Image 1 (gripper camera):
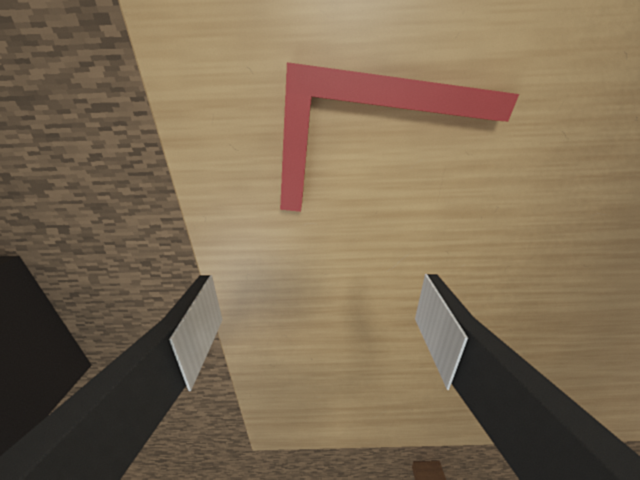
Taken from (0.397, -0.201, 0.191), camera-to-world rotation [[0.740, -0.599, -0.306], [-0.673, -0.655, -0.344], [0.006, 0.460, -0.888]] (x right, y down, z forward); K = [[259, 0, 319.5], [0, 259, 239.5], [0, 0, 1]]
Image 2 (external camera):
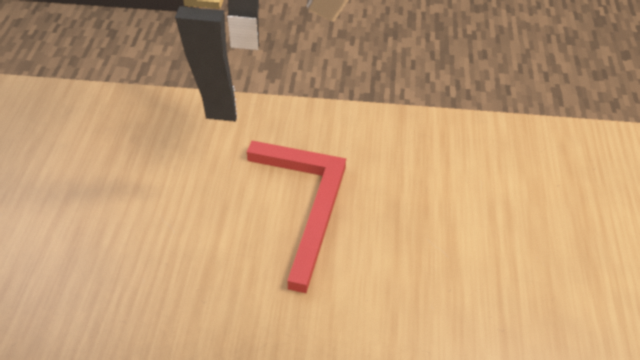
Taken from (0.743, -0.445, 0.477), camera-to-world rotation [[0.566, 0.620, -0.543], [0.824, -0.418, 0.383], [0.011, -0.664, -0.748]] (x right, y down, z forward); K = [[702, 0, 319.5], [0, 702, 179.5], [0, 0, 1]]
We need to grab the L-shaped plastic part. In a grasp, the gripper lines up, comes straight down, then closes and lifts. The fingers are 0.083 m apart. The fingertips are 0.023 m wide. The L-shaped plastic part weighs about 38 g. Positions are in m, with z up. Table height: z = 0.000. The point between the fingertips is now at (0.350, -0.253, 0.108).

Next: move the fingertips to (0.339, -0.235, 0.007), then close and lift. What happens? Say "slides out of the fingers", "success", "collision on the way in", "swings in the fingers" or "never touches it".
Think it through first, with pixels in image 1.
Open fingertips: (236, 203) and (347, 202)
Their height above the table: 0.007 m
Way in: clear.
The fingers overlap it by 0.006 m from their tips.
Width at the pads: 0.016 m
Once gripped, the pads press on it head-on.
Weight: about 38 g
Center of mass: (360, 117), 0.073 m horizontally from the middle of where it's gripped
The pads can hold that.
Answer: success
